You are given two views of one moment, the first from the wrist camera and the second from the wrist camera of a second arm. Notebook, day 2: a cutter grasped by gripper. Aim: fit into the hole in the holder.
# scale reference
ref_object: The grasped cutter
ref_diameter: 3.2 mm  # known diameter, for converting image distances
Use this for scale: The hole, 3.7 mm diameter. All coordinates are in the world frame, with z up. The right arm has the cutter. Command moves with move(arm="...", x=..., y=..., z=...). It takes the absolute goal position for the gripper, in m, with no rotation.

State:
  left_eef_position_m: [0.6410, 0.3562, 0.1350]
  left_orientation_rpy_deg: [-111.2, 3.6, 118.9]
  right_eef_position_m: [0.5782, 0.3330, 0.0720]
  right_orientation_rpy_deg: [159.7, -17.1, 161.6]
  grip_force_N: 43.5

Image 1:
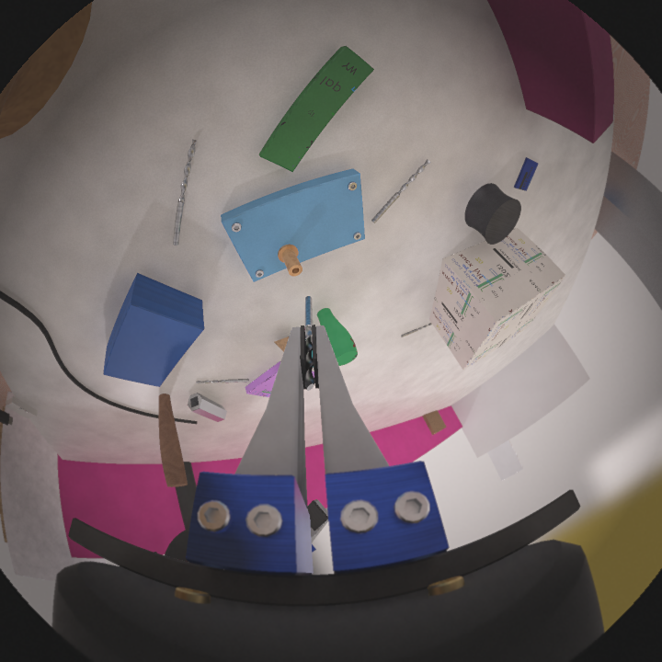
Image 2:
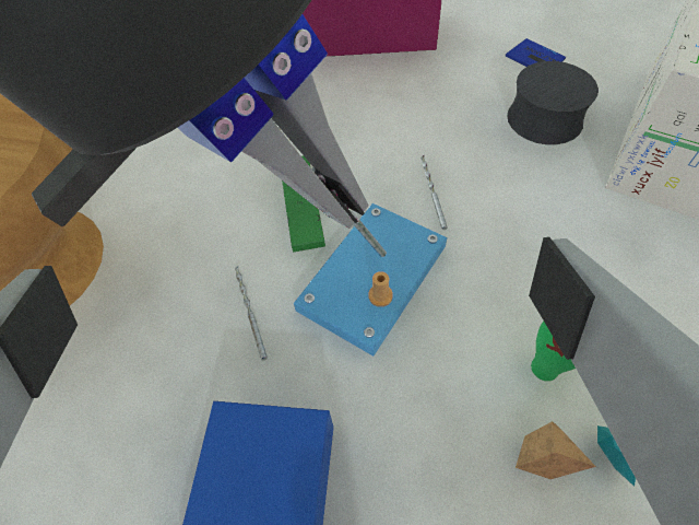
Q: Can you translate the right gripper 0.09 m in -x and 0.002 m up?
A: move(arm="right", x=0.4882, y=0.3330, z=0.0740)
